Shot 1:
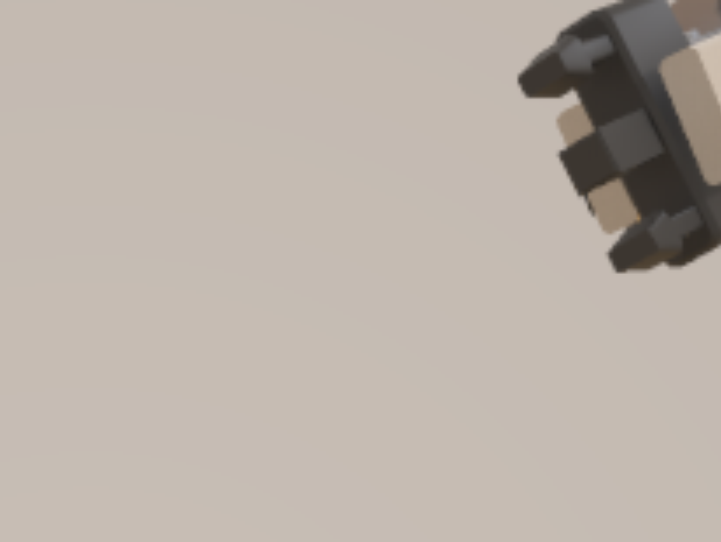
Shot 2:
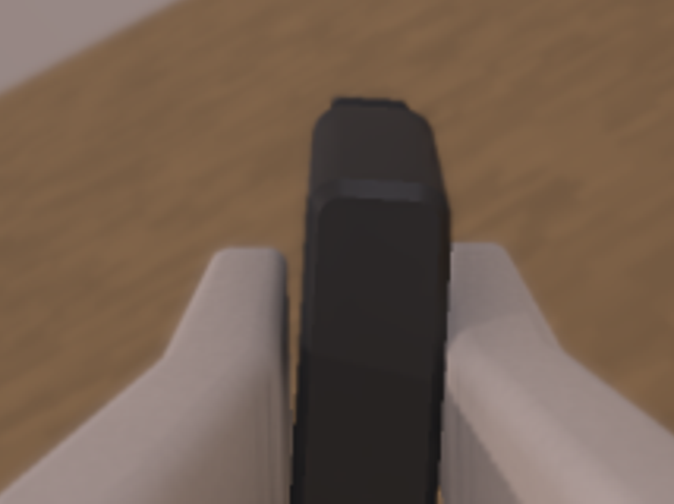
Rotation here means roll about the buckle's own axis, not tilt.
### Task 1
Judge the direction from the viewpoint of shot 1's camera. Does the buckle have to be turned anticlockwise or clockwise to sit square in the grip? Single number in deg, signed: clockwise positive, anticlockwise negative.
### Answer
5
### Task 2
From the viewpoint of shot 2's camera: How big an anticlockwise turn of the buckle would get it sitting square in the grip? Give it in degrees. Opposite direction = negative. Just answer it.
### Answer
5
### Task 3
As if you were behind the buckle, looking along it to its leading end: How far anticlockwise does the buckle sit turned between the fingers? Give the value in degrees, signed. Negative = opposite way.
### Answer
-5
